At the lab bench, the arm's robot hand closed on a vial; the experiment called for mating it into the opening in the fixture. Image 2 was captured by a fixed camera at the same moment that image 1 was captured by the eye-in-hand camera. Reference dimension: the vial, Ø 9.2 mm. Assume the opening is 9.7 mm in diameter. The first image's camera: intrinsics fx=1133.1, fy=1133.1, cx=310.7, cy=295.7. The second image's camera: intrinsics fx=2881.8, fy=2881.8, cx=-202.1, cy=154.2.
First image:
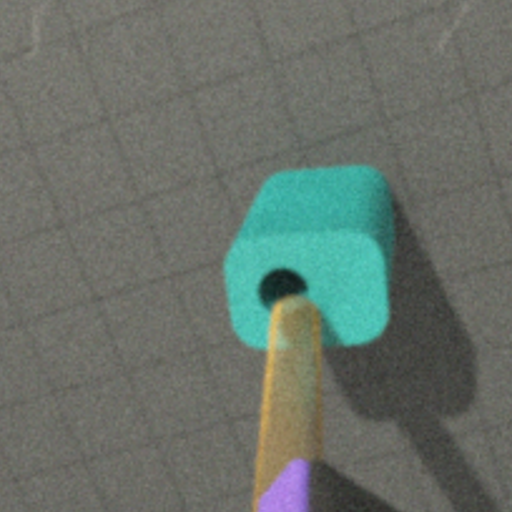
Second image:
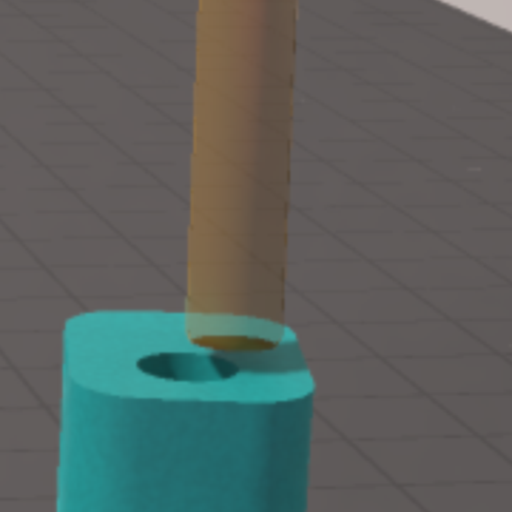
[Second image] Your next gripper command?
Tilt the vial's tail end 5 deg nearer to the camera, pivoting on its tip. Move the vial 4 mm to the left and 2 mm nearer to the camera. Then push it straight in.
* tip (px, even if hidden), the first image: [295, 317]
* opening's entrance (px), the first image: [283, 292]
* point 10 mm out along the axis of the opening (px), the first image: [277, 311]
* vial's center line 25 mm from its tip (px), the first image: [293, 370]
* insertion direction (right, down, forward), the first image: [0.09, -0.35, 0.93]
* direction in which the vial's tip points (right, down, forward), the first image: [0.00, -0.34, 0.94]
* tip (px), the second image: [233, 343]
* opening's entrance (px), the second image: [187, 366]
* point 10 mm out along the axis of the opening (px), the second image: [192, 264]
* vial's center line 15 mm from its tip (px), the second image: [240, 187]
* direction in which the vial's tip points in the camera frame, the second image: [-0.02, 0.99, 0.13]
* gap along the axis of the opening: 2 mm
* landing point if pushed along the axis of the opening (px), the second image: [232, 362]
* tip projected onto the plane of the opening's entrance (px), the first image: [296, 313]

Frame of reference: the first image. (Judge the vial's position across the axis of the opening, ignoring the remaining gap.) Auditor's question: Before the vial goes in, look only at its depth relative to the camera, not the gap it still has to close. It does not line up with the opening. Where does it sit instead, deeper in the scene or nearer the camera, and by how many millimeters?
Deeper in the scene, 3 mm

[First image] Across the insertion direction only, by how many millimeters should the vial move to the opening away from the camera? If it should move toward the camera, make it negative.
-3 mm

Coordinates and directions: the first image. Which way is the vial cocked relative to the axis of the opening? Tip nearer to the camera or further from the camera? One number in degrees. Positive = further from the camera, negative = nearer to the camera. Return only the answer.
+2

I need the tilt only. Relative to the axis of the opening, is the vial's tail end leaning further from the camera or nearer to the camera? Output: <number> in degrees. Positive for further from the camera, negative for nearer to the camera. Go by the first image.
-2
